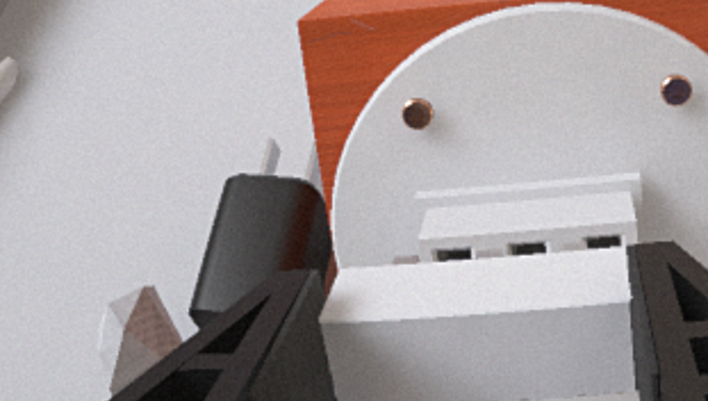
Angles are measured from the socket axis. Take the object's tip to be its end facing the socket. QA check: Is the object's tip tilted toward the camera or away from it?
The tip is tilted 2° toward the camera.

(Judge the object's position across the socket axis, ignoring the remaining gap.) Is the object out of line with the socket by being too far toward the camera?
Yes

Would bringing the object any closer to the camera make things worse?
Yes

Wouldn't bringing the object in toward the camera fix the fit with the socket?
No

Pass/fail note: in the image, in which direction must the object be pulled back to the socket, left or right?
Right
